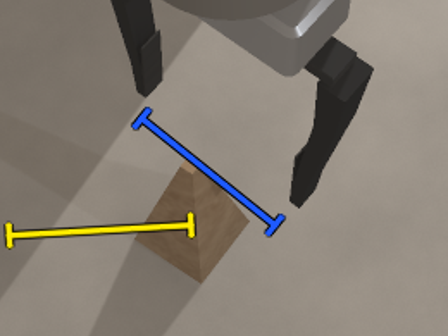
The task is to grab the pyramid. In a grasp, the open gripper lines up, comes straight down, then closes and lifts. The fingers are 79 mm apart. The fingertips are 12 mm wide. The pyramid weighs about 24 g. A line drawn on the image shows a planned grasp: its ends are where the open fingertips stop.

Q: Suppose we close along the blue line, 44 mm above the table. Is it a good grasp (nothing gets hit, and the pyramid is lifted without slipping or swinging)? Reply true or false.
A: true
